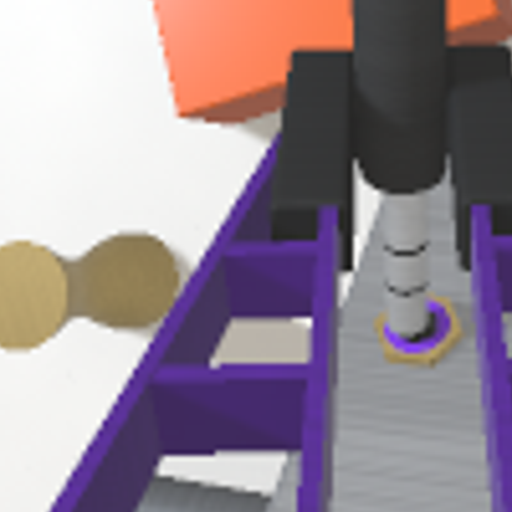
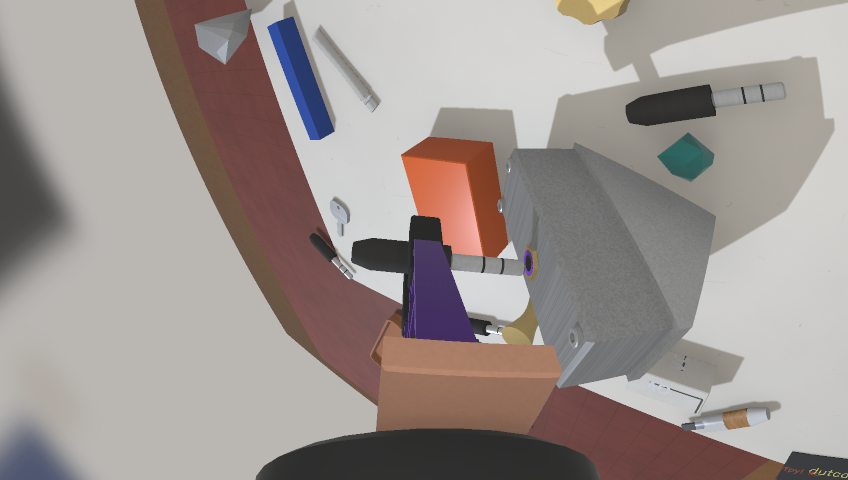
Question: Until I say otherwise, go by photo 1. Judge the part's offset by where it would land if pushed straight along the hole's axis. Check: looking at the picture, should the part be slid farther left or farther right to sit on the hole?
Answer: Farther right

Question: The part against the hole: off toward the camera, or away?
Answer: toward the camera

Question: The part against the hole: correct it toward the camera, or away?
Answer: away

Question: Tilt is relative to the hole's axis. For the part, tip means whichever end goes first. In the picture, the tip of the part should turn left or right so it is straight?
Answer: right

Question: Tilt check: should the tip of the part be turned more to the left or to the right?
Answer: right

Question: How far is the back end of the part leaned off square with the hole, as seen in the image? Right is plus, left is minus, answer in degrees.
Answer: 8°

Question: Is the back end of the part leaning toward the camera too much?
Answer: No

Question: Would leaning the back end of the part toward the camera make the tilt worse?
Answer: No

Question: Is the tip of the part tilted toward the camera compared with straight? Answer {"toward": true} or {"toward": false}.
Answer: {"toward": true}
